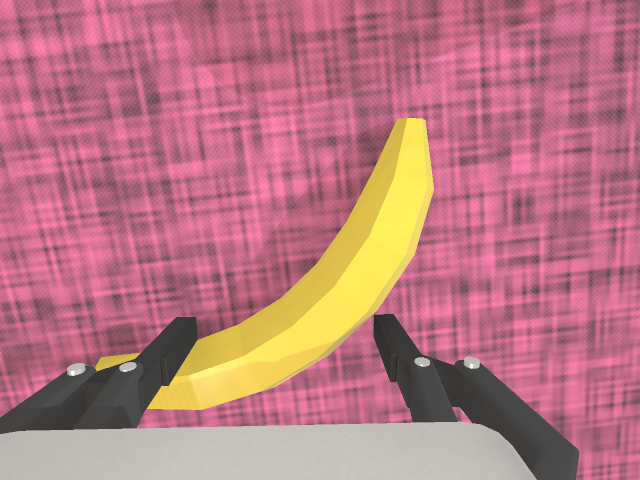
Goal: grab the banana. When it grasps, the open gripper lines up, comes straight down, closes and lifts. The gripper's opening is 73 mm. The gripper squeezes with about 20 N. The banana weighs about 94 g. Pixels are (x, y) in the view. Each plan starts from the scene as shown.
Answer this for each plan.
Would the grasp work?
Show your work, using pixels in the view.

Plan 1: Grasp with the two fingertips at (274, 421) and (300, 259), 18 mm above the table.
Way in: clear.
The fingers overlap it by 11 mm from their tips.
They meet a corner or a slope.
That's too steep for friction to hold.
Answer: No

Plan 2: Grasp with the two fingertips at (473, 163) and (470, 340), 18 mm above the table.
Way in: clear.
Between the pads: nothing. They close 12 mm to the side of it.
Answer: No
